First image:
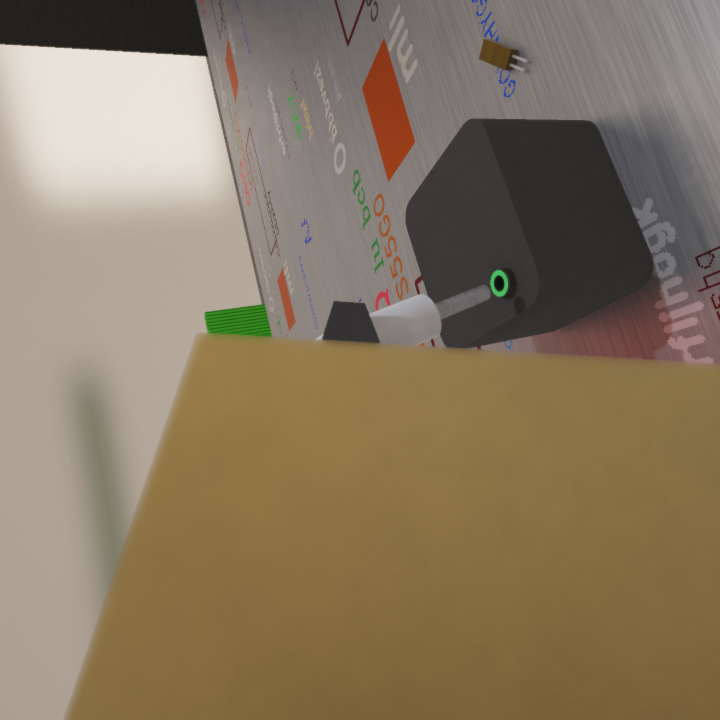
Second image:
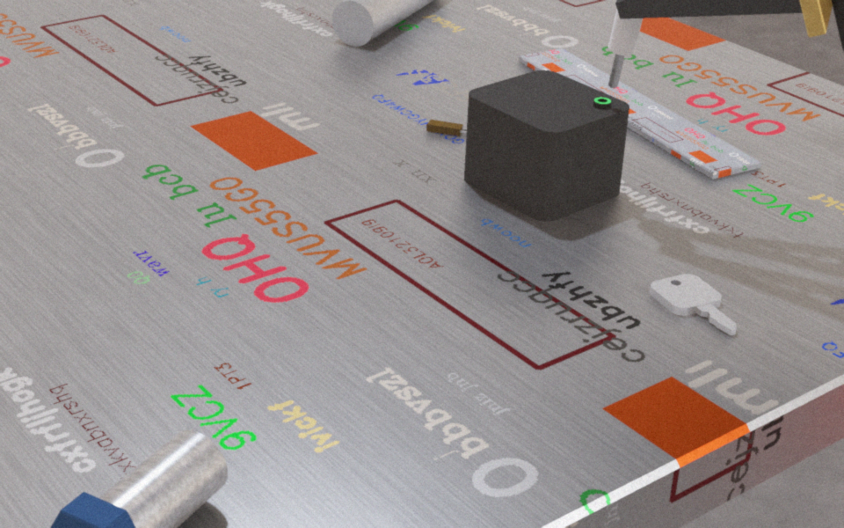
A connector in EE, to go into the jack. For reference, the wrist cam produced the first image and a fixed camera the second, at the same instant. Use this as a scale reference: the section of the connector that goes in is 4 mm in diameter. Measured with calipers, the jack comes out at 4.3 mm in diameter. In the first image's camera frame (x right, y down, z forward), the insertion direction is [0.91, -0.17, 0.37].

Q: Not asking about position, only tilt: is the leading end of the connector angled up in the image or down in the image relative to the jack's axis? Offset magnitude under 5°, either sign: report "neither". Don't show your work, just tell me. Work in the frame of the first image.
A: Up
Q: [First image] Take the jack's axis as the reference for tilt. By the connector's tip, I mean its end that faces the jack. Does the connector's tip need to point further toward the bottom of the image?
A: Yes
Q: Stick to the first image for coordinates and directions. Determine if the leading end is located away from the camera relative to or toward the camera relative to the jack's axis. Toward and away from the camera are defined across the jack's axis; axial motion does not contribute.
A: Toward
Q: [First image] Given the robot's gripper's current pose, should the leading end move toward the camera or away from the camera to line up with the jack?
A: Away
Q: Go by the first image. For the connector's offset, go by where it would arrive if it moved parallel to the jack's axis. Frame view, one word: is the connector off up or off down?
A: down
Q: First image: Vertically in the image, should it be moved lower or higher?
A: Higher
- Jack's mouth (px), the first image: (499, 283)
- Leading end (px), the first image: (486, 291)
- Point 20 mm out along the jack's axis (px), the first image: (432, 292)
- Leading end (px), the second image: (612, 86)
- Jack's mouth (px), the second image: (602, 100)
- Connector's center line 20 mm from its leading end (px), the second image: (622, 44)
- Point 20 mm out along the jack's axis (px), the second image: (607, 54)
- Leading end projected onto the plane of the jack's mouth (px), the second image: (611, 101)
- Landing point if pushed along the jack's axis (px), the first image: (507, 288)
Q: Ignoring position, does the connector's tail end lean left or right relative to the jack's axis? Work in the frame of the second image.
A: Right
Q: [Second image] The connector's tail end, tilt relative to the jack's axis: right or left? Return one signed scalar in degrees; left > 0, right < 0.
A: -6
